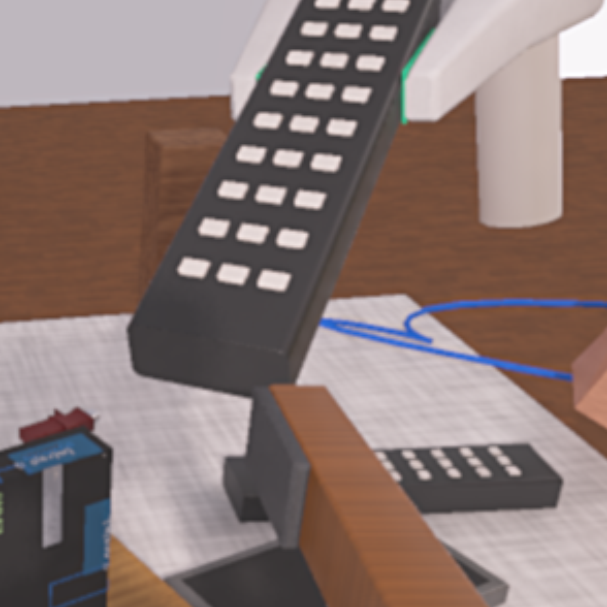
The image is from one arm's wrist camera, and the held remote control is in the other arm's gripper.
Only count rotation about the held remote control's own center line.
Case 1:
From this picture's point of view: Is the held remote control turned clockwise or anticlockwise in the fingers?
clockwise
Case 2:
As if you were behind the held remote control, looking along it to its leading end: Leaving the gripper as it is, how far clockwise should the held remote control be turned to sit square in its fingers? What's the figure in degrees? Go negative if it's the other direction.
+7
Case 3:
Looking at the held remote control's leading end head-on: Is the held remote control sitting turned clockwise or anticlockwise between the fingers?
clockwise
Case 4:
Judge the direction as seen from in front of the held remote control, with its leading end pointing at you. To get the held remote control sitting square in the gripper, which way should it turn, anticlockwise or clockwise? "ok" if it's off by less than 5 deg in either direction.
anticlockwise
